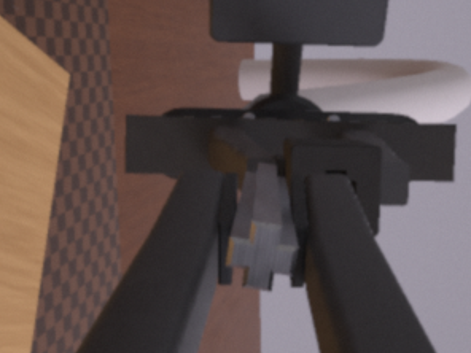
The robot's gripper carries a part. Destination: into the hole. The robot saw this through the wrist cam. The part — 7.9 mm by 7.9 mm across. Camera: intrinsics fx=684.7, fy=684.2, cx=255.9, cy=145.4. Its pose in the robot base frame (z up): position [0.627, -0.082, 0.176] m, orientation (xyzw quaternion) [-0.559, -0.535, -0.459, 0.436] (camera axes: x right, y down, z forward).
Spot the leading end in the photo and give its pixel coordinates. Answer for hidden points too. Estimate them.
[264, 182]
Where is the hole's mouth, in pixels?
[335, 191]
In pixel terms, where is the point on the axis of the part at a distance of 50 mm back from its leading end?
[262, 238]
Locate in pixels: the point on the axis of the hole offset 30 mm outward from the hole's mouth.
[360, 214]
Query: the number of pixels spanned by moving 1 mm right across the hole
4.7
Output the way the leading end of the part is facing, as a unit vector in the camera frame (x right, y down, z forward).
[0.02, -0.09, 1.00]
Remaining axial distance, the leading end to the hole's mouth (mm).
Unclear when looking along the axis: about 0 to 14 mm. A side view would help.
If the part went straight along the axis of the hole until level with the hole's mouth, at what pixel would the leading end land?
[262, 178]
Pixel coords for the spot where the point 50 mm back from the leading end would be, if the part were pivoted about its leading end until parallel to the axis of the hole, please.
[278, 229]
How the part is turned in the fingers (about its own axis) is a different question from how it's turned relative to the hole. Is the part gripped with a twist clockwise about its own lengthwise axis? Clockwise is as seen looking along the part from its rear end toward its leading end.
yes
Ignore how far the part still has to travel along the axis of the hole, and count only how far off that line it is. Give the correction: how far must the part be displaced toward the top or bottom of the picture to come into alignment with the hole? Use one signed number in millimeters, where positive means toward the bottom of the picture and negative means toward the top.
+2.8 mm
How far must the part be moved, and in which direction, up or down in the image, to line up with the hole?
2.8 mm down
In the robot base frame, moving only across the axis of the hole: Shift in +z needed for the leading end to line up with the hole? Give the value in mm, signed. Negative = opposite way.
15.1
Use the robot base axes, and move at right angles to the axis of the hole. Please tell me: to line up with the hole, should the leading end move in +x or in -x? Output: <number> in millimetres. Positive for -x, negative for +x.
-2.9
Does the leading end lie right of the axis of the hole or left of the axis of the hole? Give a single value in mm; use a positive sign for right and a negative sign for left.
-15.5
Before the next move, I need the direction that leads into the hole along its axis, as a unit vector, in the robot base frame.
[-0.02, 0.97, -0.22]
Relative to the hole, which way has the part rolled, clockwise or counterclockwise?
clockwise
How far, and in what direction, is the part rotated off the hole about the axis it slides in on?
7 degrees clockwise
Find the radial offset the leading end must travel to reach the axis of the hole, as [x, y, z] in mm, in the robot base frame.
[2.9, 3.5, 15.1]
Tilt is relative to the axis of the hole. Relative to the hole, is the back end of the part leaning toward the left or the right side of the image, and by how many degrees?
Toward the left side, 2 degrees
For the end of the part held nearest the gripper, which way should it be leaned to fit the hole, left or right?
right
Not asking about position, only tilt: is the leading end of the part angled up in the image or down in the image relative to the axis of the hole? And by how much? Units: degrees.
up, 1°
